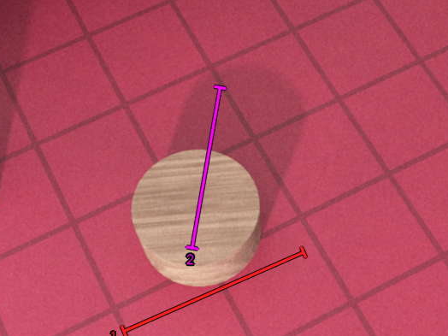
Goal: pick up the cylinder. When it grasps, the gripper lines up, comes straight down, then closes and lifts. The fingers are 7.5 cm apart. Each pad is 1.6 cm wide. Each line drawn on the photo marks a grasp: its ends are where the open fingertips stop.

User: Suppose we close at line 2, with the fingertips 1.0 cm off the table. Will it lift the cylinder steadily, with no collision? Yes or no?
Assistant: No
